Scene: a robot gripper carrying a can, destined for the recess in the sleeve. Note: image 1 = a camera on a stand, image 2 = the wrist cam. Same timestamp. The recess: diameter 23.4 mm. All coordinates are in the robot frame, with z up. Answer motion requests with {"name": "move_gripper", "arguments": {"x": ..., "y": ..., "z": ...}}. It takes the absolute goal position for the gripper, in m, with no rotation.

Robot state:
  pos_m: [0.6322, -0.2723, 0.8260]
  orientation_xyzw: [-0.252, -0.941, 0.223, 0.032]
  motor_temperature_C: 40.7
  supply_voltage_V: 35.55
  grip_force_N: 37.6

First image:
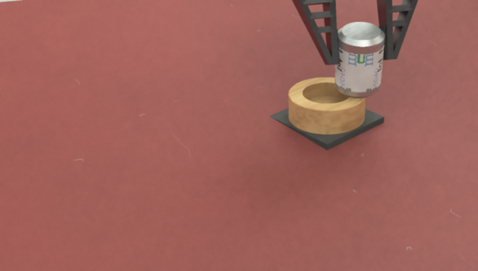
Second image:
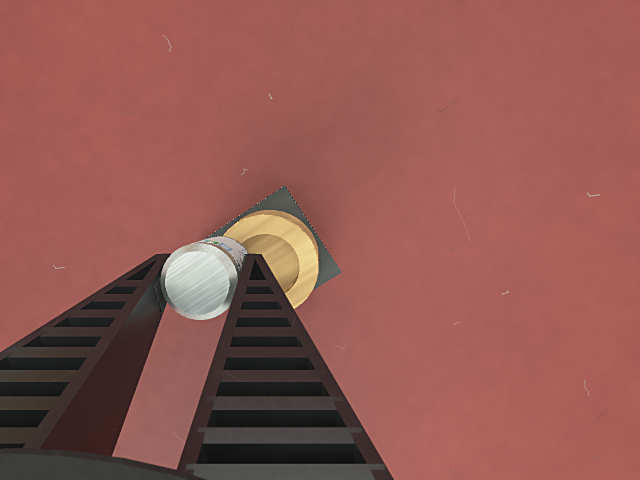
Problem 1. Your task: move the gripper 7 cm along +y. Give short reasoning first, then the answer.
Now at [0.6322, -0.2723, 0.8260]
Move by [0.0000, 0.0700, 0.0000]
x: 0.6322 + 0.0000 = 0.6322
y: -0.2723 + 0.0700 = -0.2023
z: 0.8260 + 0.0000 = 0.8260
Final answer: {"name": "move_gripper", "arguments": {"x": 0.6322, "y": -0.2023, "z": 0.8260}}
